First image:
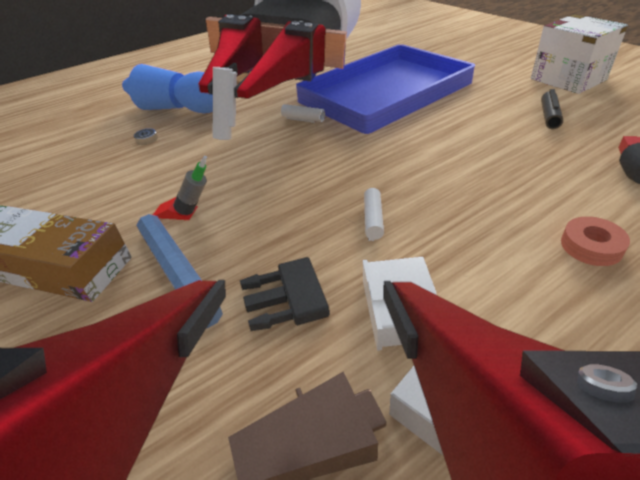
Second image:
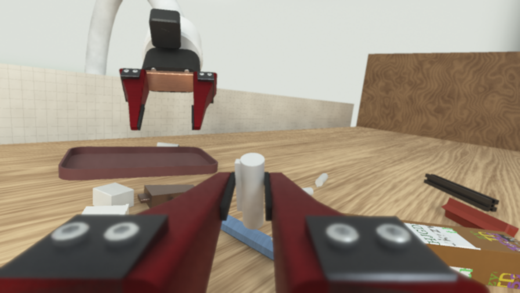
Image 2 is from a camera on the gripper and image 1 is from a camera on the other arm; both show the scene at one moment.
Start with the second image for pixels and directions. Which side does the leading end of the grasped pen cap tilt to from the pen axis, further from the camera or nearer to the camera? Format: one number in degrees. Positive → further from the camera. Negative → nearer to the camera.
26
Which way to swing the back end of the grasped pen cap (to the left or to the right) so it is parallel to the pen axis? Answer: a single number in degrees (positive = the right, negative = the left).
-21
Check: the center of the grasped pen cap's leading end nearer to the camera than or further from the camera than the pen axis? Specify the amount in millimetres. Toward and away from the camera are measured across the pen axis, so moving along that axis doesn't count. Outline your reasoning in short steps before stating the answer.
The second image: leading end at (253, 222), pen at (272, 238)
The first image: leading end at (222, 138), pen at (205, 156)
Let g be the gap along the axis, d the offset away from the second image's camera, and s the offset to the right in the second image
s ≈ -4.2 mm
In the second image it looks 10.8 mm out along the axis: 0.87 g + 0.49 d + 0.01 s = 10.8
In the first image it looks 12.9 mm out along the axis: 0.77 g - 0.64 d - 0.03 s = 12.9
Solving: g = 14.1 mm, d = -3.0 mm
=> 3.0 mm nearer
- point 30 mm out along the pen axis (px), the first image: (223, 114)
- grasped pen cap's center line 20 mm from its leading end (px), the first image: (222, 99)
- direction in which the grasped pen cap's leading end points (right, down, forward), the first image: [-0.10, 0.91, 0.40]
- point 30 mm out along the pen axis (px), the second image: (243, 187)
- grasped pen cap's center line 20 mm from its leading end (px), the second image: (252, 188)
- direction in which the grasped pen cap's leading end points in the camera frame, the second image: [0.00, 0.86, 0.51]
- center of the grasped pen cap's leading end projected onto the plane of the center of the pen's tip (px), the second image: (266, 245)
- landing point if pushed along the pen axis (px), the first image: (213, 156)
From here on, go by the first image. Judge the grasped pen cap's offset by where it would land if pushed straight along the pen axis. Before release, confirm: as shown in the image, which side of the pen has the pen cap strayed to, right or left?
Right
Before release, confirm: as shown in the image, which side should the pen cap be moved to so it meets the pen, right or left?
Left
